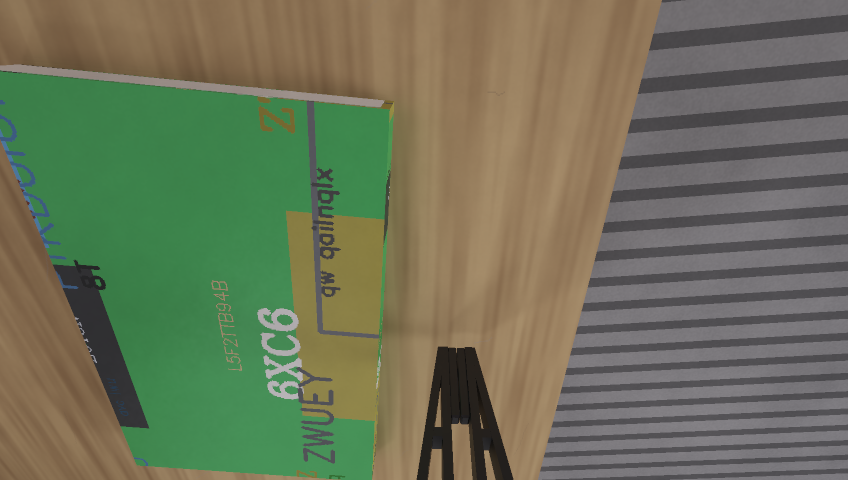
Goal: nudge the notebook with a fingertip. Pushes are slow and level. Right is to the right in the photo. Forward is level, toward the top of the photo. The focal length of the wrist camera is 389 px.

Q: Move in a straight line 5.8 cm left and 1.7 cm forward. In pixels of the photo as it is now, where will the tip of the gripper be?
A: (262, 304)

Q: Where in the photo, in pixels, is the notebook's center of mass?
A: (238, 322)

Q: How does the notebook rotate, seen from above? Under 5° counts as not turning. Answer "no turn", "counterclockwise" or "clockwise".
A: counterclockwise
